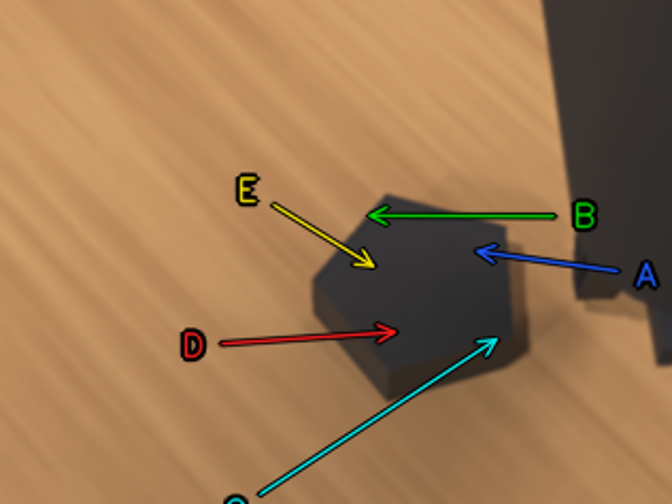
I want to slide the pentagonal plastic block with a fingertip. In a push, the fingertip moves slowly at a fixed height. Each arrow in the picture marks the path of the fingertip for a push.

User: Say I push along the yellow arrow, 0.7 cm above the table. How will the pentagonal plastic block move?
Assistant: It slides along with almost no turn.

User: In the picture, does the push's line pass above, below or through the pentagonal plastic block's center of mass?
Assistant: Through it

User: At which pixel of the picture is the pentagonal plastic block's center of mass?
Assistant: (419, 296)

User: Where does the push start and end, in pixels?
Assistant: From (273, 204) to (372, 265)
